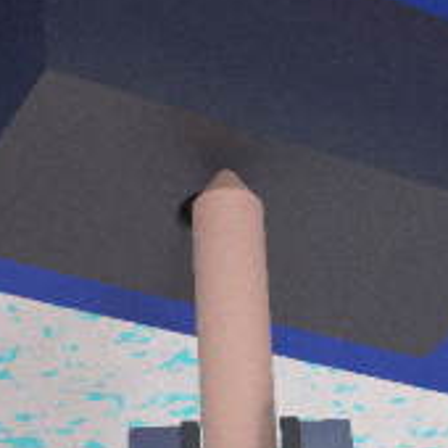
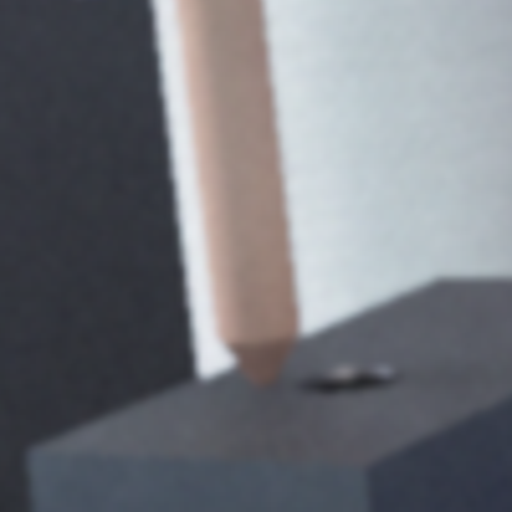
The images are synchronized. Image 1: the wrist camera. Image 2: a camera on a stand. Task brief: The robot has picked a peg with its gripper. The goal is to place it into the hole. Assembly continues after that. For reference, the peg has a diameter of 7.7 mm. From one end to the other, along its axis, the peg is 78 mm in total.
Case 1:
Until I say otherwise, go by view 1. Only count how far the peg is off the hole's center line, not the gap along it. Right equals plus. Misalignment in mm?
1.4 mm
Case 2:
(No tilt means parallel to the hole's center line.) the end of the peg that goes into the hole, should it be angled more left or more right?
left
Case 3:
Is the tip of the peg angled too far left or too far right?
Too far right
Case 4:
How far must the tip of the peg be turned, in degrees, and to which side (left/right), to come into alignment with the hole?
2 degrees, left
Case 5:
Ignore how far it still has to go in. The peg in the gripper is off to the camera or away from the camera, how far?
To the camera, 7.3 mm.
